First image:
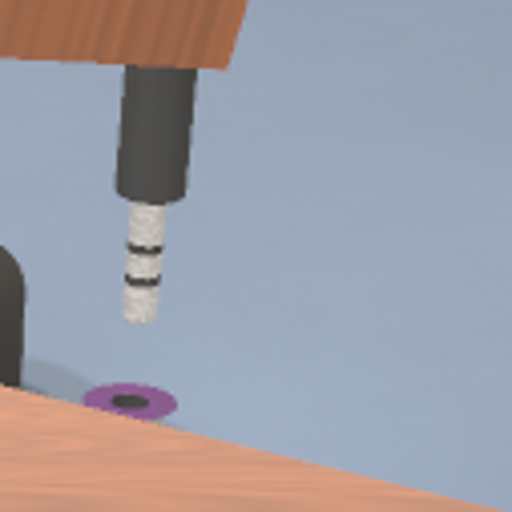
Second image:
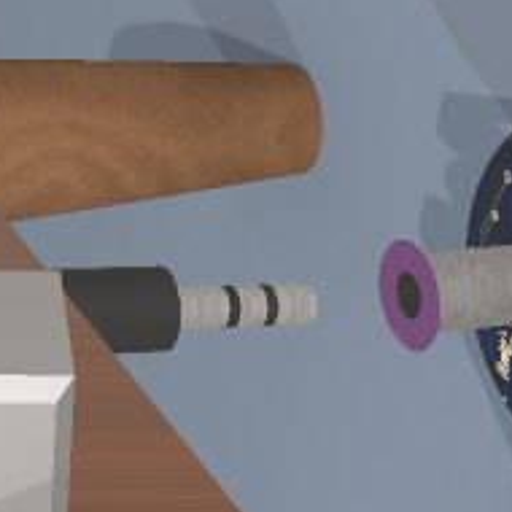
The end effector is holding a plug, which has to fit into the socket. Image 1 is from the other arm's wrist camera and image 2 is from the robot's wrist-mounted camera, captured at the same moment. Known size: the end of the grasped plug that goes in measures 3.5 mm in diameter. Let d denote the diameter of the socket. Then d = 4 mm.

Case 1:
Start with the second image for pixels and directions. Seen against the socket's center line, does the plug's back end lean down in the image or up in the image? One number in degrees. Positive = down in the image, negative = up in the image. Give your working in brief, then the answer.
Tip at (312, 303)
10 mm back along its center line: (206, 307)
If it were straight, that would be at (205, 315)
The difference has a component of 7.7 px up in the image
At about 12.15 px/mm, that's 7.7 / 12.15 = 0.6 mm
Its back end leans asin(0.6 / 10) = 3° that way, so its tip points down in the image
Answer: -3
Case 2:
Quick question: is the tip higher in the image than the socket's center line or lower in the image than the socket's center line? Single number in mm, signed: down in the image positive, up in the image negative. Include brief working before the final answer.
Tip at (312, 303), socket at (408, 295)
Gap along the axis ≈ 9.0 mm
Pushed straight in, it lands at (405, 293)
Its miss has a component of 2.1 px up in the image
Scale that way ≈ 11.77 px/mm
Offset = 2.1 / 11.77 = 0.2 mm
Answer: -0.2
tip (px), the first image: (139, 318)
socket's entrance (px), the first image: (129, 402)
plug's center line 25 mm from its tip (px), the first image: (159, 86)
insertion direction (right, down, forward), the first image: [-0.01, 0.93, 0.37]
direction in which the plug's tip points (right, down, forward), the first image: [-0.03, 0.90, 0.44]
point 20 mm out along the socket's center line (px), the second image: (197, 318)
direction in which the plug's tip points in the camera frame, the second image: [0.96, 0.03, 0.29]
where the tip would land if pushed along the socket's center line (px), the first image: (134, 401)
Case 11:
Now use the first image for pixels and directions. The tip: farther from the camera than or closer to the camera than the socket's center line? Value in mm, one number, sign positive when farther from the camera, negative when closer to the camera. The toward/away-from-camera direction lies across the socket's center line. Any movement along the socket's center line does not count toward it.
+0.4
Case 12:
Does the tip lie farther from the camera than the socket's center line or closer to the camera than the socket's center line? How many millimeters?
farther, 0.4 mm
